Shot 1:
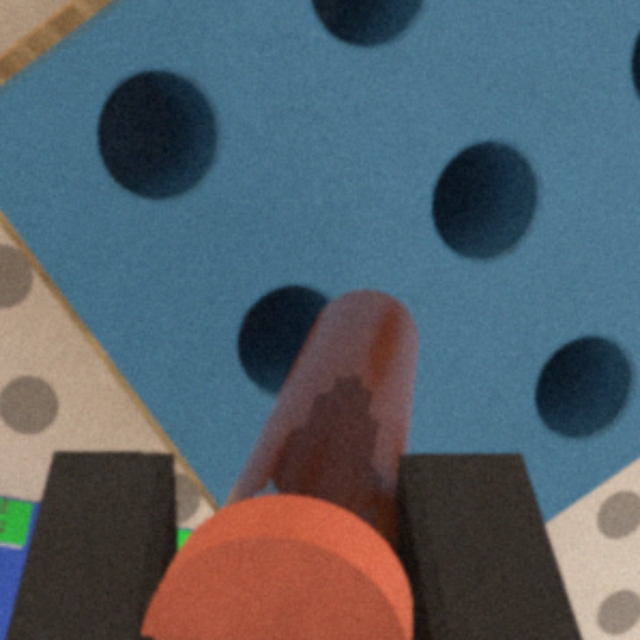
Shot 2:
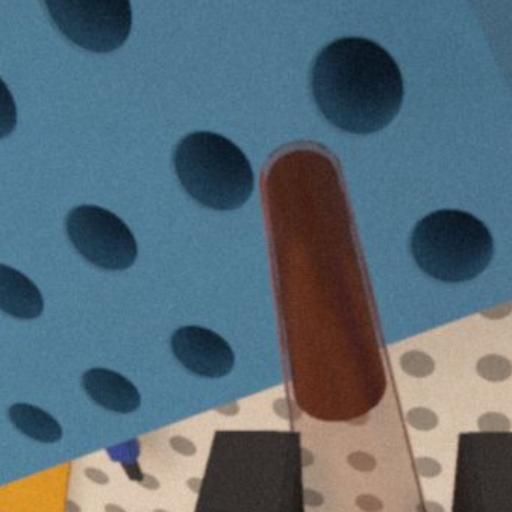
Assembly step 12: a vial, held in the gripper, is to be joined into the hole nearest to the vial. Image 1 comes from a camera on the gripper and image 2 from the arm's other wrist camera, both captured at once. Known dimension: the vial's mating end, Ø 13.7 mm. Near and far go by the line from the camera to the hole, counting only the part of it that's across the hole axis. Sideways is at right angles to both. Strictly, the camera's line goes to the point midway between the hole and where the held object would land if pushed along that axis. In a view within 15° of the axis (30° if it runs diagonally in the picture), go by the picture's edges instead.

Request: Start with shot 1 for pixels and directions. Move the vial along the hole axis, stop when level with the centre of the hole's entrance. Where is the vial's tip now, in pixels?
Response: (318, 310)
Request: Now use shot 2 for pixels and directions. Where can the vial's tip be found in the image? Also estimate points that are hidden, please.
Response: (301, 179)
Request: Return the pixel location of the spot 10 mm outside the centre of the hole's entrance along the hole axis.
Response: (341, 118)
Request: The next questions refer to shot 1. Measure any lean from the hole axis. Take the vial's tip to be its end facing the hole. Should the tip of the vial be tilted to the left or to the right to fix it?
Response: The tip should be tilted to the left.
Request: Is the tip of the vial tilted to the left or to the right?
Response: The tip is tilted to the right.
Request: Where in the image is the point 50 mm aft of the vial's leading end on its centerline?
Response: (329, 464)
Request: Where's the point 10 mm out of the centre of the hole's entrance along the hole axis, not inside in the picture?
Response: (310, 358)
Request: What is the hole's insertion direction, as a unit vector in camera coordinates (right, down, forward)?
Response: [-0.20, -0.39, 0.90]
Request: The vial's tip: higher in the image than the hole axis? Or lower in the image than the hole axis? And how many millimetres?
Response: higher, 5 mm
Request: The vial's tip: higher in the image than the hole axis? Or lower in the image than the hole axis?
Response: higher
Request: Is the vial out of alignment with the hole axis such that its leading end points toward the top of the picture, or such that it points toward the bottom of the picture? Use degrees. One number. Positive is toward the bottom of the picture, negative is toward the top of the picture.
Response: -1
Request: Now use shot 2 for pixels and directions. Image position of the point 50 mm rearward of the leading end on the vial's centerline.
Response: (341, 394)
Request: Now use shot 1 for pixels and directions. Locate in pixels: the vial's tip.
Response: (364, 342)
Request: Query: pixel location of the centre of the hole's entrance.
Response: (292, 343)
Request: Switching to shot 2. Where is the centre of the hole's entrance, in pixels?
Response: (356, 89)
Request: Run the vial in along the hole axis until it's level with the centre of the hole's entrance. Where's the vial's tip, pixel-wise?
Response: (334, 113)
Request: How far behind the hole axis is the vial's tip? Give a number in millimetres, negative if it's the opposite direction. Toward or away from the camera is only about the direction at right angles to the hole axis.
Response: 6
